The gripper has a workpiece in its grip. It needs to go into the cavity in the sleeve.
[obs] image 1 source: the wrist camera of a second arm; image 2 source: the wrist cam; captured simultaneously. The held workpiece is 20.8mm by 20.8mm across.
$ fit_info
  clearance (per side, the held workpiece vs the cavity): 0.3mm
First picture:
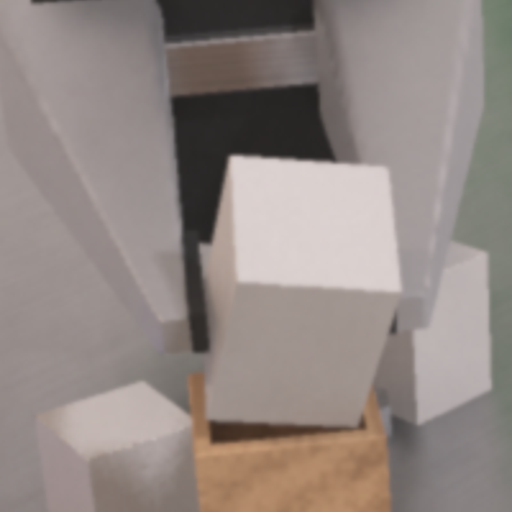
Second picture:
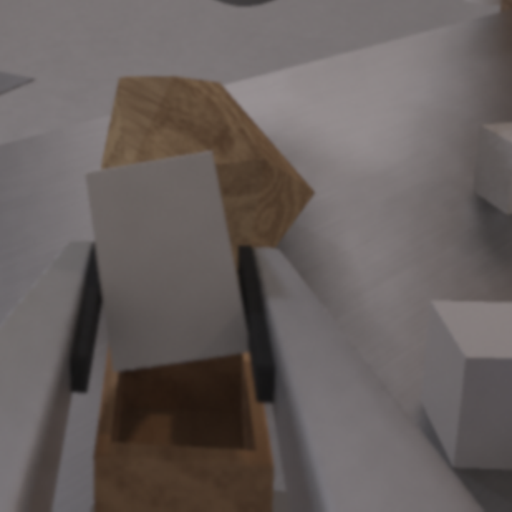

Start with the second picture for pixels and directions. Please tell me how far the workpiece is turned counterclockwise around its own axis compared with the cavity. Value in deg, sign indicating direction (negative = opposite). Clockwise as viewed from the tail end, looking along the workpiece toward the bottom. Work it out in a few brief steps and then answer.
Across its bottom, its midline runs from (121, 359) to (247, 340)
Matched to the cavity, that would run from (121, 359) to (247, 340)
So it's rolled about 0°
Answer: 0

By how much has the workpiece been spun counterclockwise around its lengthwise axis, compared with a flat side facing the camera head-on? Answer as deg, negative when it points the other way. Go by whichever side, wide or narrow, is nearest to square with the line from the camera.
-4

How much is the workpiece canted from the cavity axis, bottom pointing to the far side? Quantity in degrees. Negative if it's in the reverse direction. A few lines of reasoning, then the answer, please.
If it were straight, the workpiece would be seen about 52° from end-on
It's seen about 81° from end-on
Its tail end leans 81 - 52 = 29° to the far side, so its bottom points to the near side
Answer: -29

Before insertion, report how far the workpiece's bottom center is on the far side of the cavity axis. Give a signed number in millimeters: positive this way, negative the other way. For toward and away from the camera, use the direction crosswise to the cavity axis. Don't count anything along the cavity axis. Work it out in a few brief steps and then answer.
The second picture: bottom at (184, 349), cavity at (182, 393)
The first picture: bottom at (278, 362), cavity at (283, 402)
Let g be the gap along the axis, d the offset away from the second picture's camera, and s the offset to the right in the second picture
s ≈ 0.2 mm
In the second picture it looks 6.2 mm out along the axis: 0.76 g + 0.65 d = 6.2
In the first picture it looks 5.6 mm out along the axis: 0.9 g - 0.44 d - 0.01 s = 5.6
Solving: g = 6.9 mm, d = 1.4 mm
Answer: 1.4

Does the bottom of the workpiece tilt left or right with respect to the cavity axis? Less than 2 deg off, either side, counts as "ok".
Right
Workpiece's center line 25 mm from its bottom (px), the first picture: (308, 246)
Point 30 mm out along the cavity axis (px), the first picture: (266, 202)
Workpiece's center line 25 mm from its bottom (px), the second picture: (157, 193)
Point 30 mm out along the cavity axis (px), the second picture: (184, 225)
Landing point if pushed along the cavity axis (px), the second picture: (183, 386)
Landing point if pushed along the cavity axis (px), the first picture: (282, 407)

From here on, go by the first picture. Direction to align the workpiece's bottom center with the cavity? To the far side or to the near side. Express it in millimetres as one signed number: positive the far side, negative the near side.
1.5

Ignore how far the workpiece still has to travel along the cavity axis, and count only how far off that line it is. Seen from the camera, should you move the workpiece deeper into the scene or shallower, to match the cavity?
Deeper

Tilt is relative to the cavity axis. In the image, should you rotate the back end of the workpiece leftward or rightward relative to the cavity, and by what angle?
Leftward, 12°

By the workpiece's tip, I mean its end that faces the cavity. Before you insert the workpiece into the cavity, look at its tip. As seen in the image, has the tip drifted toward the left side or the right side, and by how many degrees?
The left side, 12 degrees
